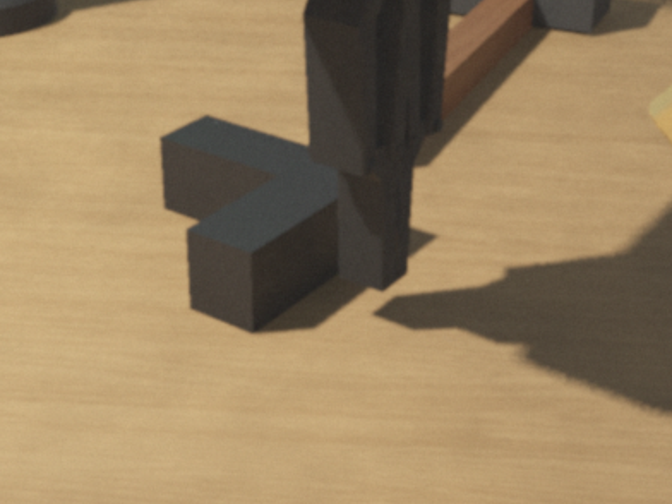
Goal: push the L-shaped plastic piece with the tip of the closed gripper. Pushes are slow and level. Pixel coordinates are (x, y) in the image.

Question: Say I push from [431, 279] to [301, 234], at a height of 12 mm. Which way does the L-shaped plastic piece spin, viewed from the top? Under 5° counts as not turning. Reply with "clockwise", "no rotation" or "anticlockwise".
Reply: no rotation
